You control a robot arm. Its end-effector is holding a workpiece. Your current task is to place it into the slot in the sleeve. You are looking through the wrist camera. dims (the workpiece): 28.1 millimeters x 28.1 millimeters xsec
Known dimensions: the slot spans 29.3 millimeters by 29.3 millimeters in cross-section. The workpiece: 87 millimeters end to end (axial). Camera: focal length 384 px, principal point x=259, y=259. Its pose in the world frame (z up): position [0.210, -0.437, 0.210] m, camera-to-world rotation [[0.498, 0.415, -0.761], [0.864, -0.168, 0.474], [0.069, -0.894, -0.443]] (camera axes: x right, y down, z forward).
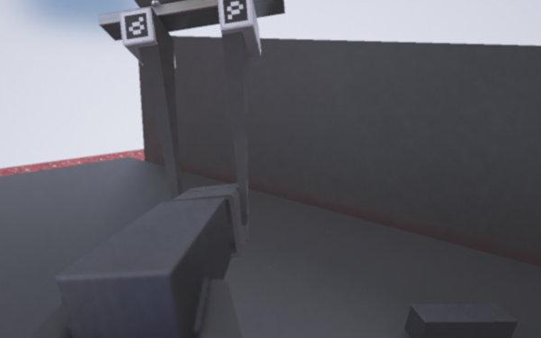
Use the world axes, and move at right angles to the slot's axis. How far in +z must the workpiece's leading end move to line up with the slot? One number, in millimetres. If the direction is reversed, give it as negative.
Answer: -8.1

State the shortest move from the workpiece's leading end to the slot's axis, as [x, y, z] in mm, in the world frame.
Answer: [-0.8, -2.5, -8.1]

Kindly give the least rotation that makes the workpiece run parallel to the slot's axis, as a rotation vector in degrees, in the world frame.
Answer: [0, 0, -2]

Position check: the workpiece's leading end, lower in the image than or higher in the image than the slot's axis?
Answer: higher

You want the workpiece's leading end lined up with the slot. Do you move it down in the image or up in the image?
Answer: down

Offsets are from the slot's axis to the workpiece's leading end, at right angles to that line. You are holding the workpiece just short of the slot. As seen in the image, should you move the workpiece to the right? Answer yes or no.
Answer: No

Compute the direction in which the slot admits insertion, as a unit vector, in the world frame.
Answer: [-0.81, 0.58, -0.10]

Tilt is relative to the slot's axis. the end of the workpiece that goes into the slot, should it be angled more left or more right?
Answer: right

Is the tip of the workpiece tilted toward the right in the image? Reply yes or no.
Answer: no

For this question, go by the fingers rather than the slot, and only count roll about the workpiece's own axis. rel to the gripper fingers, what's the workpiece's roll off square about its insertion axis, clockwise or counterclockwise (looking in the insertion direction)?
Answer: counterclockwise

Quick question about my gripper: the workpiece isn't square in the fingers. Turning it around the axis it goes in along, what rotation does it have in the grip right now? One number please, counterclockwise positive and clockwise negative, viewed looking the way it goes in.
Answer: 5°
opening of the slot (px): x=206, y=229
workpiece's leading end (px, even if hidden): x=197, y=230
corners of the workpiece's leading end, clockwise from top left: x=164, y=203, x=223, y=199, x=229, y=256, x=173, y=259
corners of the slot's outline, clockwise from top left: x=174, y=205, x=229, y=199, x=236, y=252, x=184, y=257
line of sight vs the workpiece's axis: 20°
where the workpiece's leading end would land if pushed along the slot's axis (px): x=211, y=215
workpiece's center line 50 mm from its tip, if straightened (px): x=161, y=270
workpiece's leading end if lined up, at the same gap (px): x=192, y=246
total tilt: 2°
